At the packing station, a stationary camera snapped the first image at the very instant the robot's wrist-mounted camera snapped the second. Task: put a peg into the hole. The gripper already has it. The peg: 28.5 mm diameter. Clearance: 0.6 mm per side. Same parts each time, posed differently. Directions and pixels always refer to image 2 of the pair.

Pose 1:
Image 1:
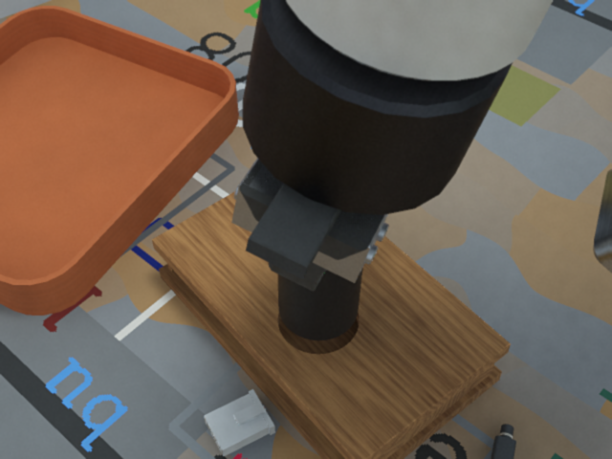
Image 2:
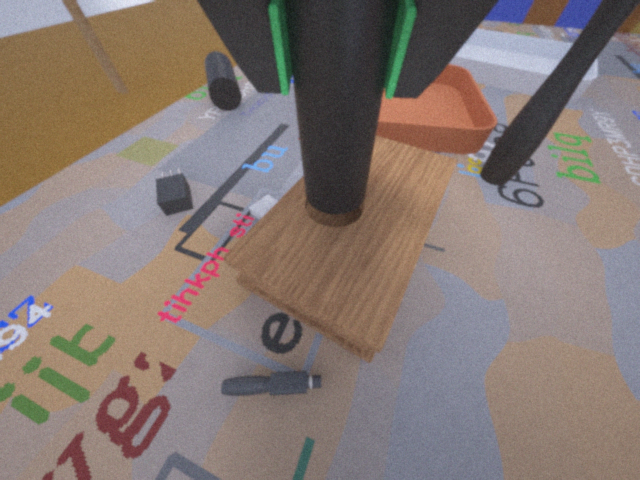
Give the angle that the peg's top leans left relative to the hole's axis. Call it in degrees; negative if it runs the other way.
2

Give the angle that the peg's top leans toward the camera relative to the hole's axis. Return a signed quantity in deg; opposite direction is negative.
2
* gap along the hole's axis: 8.3 mm

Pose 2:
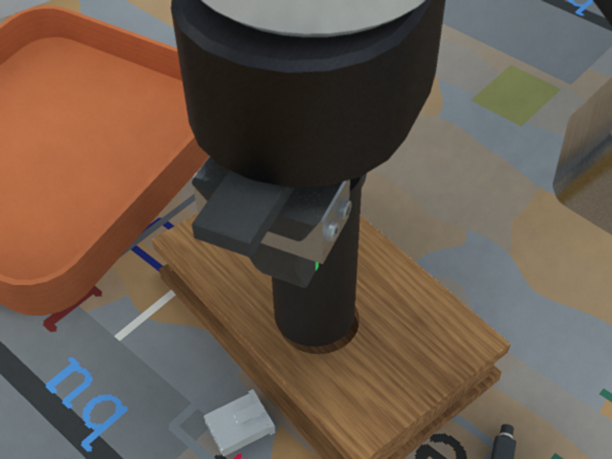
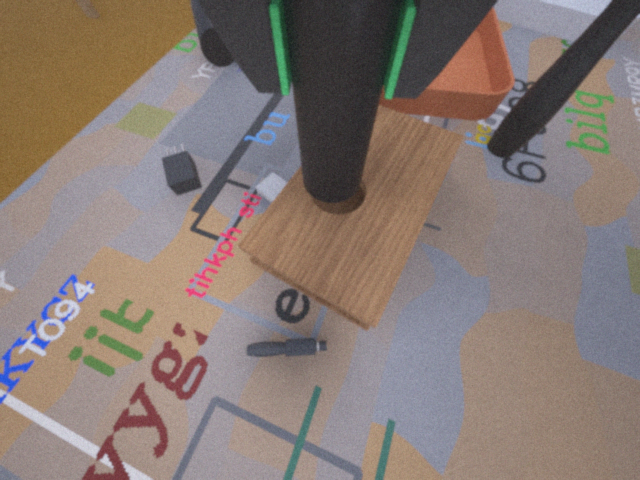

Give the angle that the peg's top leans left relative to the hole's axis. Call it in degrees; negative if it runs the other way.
0

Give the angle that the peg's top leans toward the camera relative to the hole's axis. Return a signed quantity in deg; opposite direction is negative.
0
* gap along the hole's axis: 9.1 mm
